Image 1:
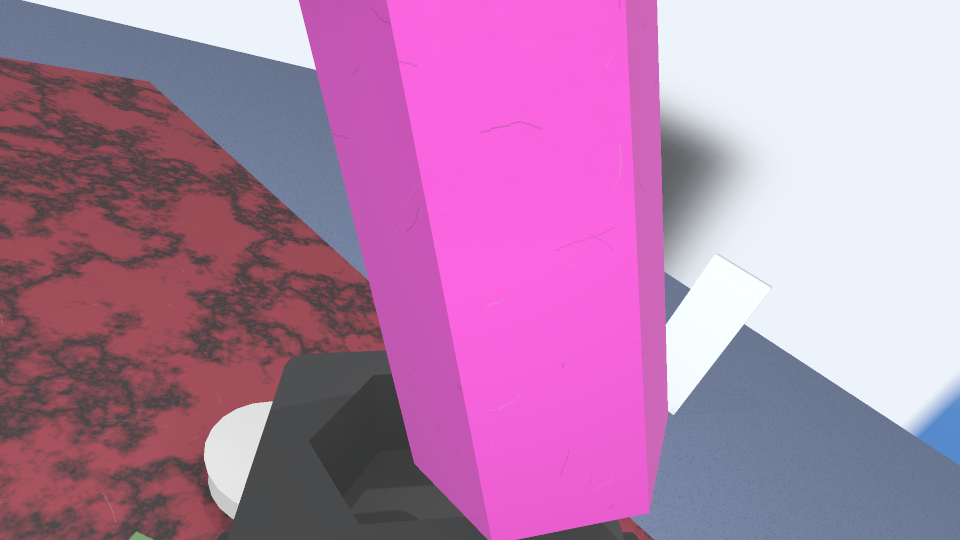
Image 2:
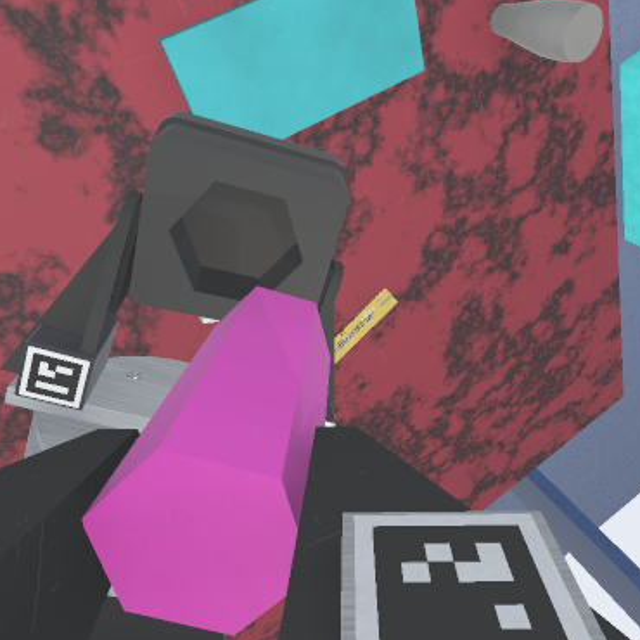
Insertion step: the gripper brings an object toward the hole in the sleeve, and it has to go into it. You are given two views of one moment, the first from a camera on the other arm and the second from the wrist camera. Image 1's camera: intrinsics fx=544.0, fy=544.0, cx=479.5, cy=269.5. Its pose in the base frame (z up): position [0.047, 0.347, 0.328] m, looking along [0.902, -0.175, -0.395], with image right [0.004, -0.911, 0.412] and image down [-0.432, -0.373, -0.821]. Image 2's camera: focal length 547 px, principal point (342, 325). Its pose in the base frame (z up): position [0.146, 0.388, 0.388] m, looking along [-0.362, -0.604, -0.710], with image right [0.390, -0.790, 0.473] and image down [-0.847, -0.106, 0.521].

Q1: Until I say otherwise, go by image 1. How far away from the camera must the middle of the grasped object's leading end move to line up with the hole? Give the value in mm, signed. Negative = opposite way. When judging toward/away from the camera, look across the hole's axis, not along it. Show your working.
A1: Image 1: tip at (542, 438), hole at (425, 434)
Image 2: tip at (273, 341), hole at (237, 246)
Let g be the gap along the axis, d the offset away from image 1's camera, and s the offset to the right in image 1
s ≈ 14.0 mm
In image 1 it looks -1.1 mm out along the axis: 0.72 g + 0.69 d - 0.09 s = -1.1
In image 2 it looks 20.1 mm out along the axis: 0.34 g - 0.92 d + 0.18 s = 20.1
Solving: g = 13.7 mm, d = -14.1 mm
=> 14.1
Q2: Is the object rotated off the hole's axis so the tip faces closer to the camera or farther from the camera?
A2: Closer
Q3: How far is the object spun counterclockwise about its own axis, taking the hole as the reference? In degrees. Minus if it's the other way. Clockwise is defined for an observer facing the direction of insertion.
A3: 0
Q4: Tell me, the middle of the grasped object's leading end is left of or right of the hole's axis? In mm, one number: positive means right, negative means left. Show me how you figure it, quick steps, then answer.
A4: Tip at (542, 438), hole at (425, 434)
Gap along the axis ≈ 13.6 mm
Pushed straight in, it lands at (532, 525)
Its miss has a component of 109.6 px right
Scale that way ≈ 7.81 px/mm
Offset = 109.6 / 7.81 = 14.0 mm
=> 14.0
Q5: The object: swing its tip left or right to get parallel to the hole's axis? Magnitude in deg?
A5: 10° left
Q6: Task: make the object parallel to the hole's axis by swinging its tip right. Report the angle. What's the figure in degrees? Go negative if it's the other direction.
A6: -10
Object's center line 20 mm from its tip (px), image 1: (518, 263)
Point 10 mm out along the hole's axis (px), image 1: (423, 377)
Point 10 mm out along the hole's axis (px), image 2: (235, 262)
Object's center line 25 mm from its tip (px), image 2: (256, 389)
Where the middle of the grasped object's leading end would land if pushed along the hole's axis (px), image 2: (273, 314)
